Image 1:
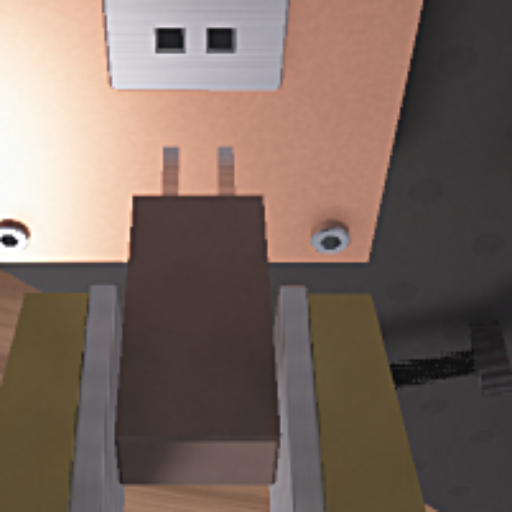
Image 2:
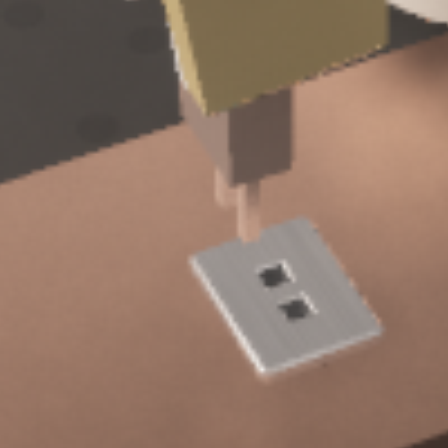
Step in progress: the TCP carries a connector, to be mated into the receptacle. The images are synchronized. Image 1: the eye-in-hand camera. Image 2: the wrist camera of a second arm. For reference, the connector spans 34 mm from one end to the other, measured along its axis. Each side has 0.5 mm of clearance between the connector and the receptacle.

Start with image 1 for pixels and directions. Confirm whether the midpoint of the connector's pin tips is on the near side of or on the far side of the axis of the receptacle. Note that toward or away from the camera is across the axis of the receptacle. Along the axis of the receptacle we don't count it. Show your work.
Image 1: leading end at [198, 152], receptacle at [195, 40]
Image 2: leading end at [237, 219], receptacle at [285, 290]
Let g be the gap along the axis, d the offset away from image 1's camera, and s the offset to the right in image 1
s ≈ 0.3 mm
In image 1 it looks 10.4 mm out along the axis: 0.58 g + 0.81 d = 10.4
In image 2 it looks 6.9 mm out along the axis: 0.71 g - 0.26 d - 0.66 s = 6.9
Solving: g = 11.6 mm, d = 4.5 mm
=> far side

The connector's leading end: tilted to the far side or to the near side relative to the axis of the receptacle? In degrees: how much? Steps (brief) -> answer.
Leading end at [198, 152]
30 mm back along its center line: [197, 418]
If it were straight, that would be at [197, 430]
The difference has a component of 11.4 px to the near side
At about 7.25 px/mm, that's 11.4 / 7.25 = 1.6 mm
Its tail end leans asin(1.6 / 30) = 3° that way, so its leading end points to the far side
=> far side, 3 deg

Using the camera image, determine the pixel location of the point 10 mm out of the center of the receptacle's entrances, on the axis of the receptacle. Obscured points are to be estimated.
[195, 104]

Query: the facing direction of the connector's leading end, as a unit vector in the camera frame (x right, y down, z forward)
[0.00, -0.70, 0.71]

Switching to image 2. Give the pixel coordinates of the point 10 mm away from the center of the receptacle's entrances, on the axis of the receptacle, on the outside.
[280, 214]

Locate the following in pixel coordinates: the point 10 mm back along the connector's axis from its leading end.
[235, 135]

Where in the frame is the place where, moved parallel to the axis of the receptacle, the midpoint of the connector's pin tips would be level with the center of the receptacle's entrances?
[244, 307]

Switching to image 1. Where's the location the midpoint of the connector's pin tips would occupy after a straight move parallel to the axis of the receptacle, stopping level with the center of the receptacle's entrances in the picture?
[198, 76]

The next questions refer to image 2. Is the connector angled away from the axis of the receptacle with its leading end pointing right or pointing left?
left
